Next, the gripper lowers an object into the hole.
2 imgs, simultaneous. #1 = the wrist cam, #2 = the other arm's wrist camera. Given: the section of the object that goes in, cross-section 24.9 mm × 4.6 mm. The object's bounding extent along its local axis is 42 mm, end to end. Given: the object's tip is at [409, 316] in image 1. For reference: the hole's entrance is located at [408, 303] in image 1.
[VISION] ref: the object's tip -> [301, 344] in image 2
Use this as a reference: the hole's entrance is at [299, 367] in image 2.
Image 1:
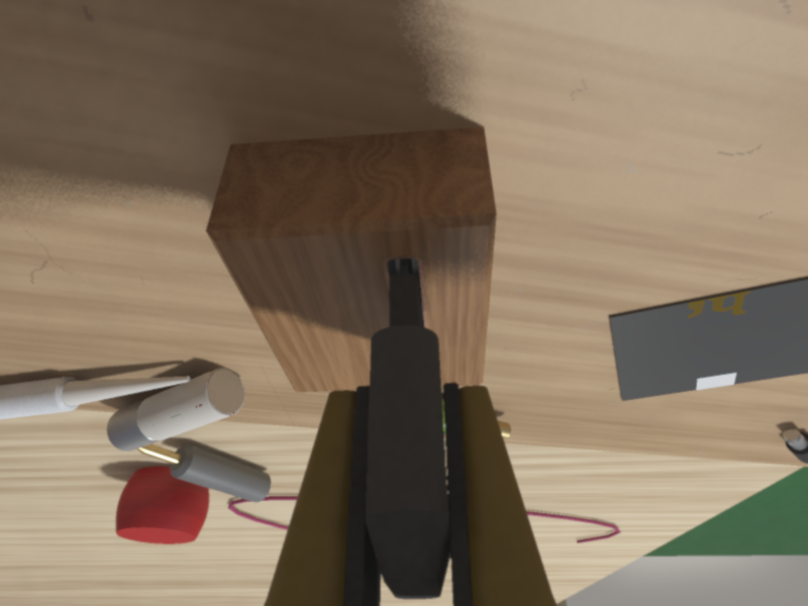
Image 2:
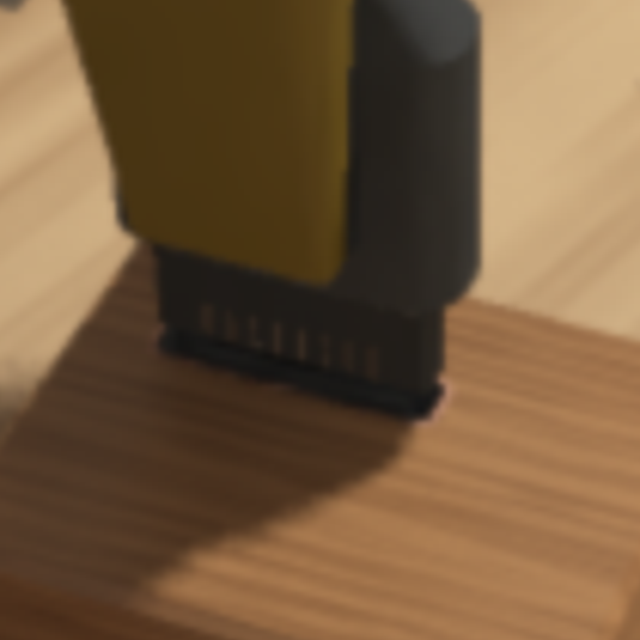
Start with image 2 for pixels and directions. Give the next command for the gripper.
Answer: It's lined up and straight, so guide it straight in.
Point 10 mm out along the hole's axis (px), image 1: [408, 352]
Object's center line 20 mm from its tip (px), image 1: [411, 424]
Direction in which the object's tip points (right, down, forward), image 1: [-0.01, -0.81, 0.59]
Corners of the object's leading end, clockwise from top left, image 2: [178, 291], [448, 363], [428, 398], [155, 324]
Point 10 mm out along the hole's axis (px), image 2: [295, 279]
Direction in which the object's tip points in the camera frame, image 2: [-0.01, 0.73, 0.68]
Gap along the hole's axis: 0.3 cm
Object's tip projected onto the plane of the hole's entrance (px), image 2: [302, 367]
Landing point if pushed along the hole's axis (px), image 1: [408, 304]
